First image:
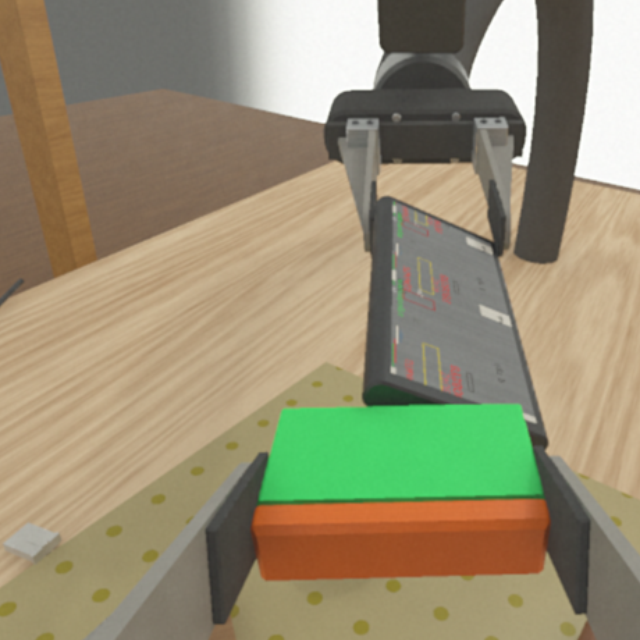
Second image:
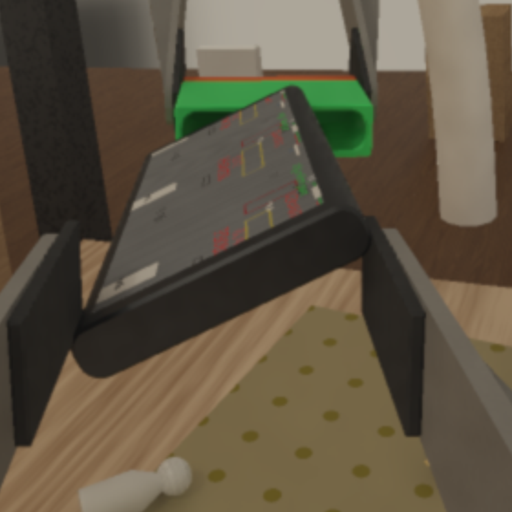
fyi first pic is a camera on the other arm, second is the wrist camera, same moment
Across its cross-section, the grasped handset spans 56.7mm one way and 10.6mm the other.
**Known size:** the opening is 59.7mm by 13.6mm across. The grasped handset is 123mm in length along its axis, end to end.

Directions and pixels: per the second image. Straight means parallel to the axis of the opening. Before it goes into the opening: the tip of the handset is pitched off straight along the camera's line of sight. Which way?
Away from the lens
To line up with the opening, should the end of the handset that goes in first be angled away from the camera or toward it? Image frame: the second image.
toward
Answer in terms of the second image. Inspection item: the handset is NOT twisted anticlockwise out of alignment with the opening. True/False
False
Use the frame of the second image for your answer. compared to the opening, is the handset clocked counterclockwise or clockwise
counterclockwise
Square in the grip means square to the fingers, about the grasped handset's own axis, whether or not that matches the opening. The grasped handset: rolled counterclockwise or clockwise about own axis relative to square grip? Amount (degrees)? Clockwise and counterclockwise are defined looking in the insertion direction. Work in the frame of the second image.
counterclockwise, 26°
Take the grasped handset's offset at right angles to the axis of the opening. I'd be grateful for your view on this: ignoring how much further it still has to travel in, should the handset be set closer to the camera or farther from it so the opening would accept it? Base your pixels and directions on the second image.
farther
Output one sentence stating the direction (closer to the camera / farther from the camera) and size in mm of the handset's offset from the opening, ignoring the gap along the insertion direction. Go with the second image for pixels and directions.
The handset is 1.0 mm closer to the camera.
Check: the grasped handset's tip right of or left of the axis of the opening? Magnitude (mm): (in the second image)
left, 15.7 mm
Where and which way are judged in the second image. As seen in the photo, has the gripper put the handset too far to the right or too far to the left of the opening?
It has put it too far to the left.
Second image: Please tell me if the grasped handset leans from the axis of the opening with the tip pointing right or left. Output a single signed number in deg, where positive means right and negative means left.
-1
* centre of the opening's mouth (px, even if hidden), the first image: (402, 431)
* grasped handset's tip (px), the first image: (459, 424)
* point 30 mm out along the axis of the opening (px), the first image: (402, 369)
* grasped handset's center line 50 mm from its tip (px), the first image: (447, 322)
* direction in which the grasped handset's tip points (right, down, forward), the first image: [0.04, 0.60, -0.80]
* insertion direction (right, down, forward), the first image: [0.03, 0.54, -0.84]
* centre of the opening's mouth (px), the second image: (274, 131)
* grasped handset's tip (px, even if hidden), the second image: (225, 133)
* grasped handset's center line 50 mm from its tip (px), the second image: (224, 177)
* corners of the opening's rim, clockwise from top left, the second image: (181, 112), (366, 110), (365, 150), (182, 152)
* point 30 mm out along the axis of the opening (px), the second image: (279, 162)
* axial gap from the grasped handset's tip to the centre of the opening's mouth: 2.1 mm
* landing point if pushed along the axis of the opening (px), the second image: (225, 131)
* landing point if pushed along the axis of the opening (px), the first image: (459, 429)
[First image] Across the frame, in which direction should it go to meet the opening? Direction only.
left
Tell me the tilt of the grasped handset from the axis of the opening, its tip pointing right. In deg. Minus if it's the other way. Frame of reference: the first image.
0
